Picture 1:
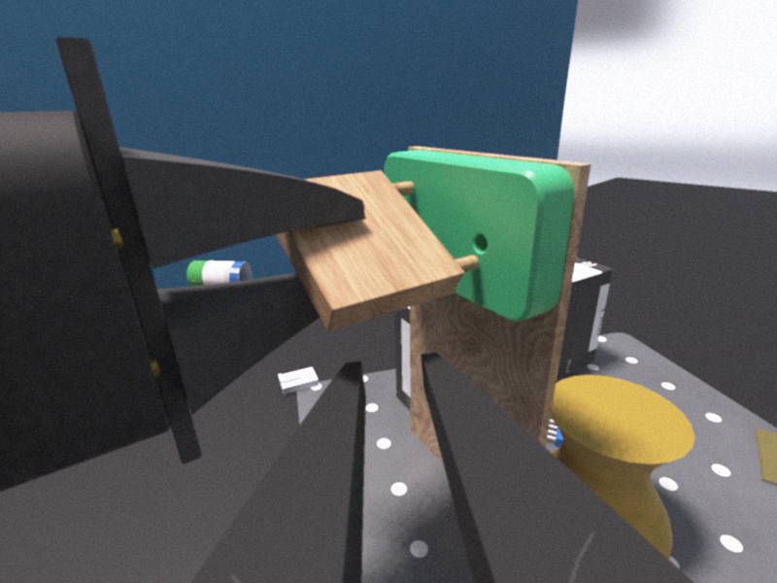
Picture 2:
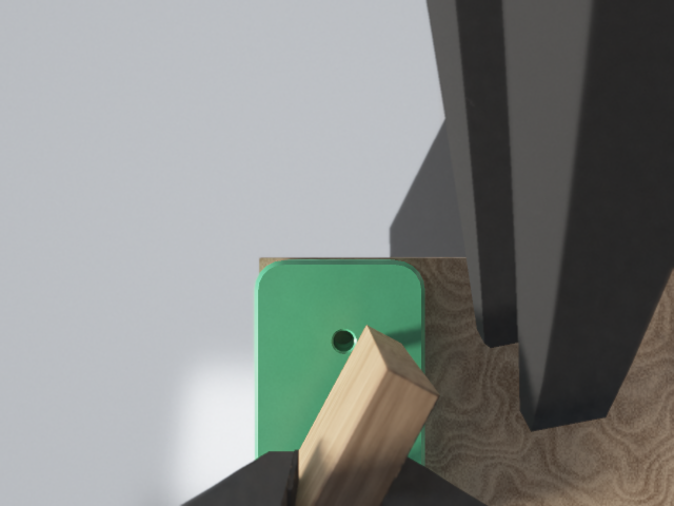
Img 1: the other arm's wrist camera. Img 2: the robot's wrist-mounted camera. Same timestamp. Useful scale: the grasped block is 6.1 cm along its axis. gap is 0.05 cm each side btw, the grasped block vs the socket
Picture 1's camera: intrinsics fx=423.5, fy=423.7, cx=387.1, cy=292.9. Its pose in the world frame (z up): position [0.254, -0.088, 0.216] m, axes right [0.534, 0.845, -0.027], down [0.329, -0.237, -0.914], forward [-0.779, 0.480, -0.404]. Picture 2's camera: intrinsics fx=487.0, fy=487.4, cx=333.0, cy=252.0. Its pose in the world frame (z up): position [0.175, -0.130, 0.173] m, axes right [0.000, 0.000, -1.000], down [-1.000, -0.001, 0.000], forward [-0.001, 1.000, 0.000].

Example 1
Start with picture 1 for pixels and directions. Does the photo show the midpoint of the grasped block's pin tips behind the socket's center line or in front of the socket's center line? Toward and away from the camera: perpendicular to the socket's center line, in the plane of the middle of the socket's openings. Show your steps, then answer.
Picture 1: leading end at [441, 222], socket at [439, 229]
Picture 2: leading end at [333, 413], socket at [343, 417]
Let g be the gap along the axis, d the offset away from picture 1's camera, and s the offset downward in picture 1
s ≈ -2.7 mm
In picture 1 it looks -1.2 mm out along the axis: 0.79 g + 0.61 d + 0.01 s = -1.2
In picture 2 it looks -1.2 mm out along the axis: 0.32 g + 0.91 d - 0.25 s = -1.2
Solving: g = 0.1 mm, d = -2.1 mm
Answer: In front
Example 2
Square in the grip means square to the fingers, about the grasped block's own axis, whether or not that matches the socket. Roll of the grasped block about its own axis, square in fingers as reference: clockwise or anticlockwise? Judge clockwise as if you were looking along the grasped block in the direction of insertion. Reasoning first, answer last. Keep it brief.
Across its leading end, its midline runs from [408, 184] to [479, 267]
Square in the fingers, that would run from [404, 211] to [487, 237]
So it's rolled about 28° clockwise
Answer: Clockwise
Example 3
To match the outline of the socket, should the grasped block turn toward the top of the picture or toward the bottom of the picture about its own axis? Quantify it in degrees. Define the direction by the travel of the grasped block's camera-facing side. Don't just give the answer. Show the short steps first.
Across its leading end, its midline runs from [408, 184] to [479, 267]
Matched to the socket, that would run from [404, 211] to [487, 237]
So it's rolled about 28° toward the bottom of the picture
Answer: Up, 28°
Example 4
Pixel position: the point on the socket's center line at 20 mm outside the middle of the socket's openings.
[397, 238]
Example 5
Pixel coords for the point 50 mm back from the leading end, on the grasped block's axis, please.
[324, 246]
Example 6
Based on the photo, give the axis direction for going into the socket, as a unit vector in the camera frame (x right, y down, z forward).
[0.84, -0.24, 0.48]
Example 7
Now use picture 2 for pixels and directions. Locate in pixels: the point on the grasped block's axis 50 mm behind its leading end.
[332, 498]
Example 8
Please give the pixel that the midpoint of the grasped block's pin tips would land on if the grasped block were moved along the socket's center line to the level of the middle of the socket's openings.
[333, 413]
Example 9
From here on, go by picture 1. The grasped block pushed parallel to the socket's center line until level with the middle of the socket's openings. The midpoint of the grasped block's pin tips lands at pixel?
[441, 222]
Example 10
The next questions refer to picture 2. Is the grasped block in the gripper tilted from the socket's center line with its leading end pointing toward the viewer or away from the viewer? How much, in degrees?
0°
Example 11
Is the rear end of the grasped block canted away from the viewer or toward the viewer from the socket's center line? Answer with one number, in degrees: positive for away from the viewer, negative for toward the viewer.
0
